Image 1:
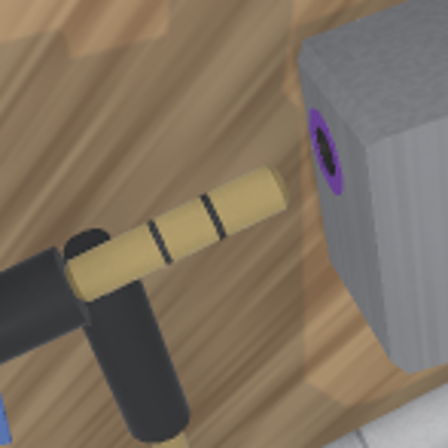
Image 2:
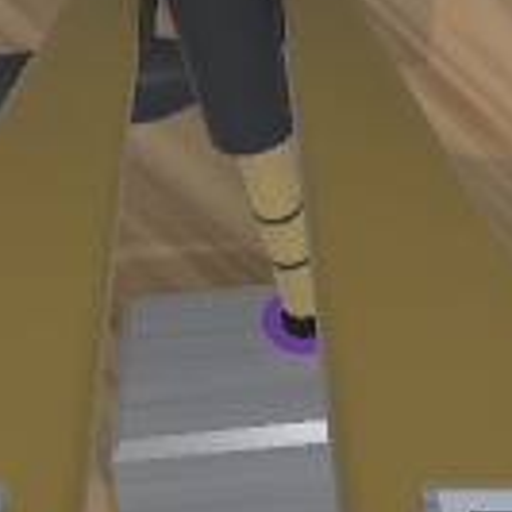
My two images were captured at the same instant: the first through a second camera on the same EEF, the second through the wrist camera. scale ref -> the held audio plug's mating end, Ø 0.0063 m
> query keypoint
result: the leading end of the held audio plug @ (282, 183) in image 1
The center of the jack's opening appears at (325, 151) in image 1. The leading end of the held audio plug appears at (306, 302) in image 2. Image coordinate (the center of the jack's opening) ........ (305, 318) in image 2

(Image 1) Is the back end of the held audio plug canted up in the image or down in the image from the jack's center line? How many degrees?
7 degrees down
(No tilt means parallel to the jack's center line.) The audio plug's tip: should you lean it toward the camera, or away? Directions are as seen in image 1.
away
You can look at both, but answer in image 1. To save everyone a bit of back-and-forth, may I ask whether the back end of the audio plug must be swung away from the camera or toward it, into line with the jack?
Toward
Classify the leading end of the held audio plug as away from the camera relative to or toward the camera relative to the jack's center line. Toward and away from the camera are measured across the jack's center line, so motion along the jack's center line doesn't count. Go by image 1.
Toward
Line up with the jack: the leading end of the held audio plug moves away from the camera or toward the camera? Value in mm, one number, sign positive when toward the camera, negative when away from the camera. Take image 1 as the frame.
-3.9
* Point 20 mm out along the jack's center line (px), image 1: (176, 203)
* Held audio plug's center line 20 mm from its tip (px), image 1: (139, 251)
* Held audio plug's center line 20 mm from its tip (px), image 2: (272, 185)
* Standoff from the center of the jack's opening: 6.9 mm
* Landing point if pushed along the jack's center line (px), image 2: (312, 343)
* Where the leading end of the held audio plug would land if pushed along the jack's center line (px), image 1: (336, 164)
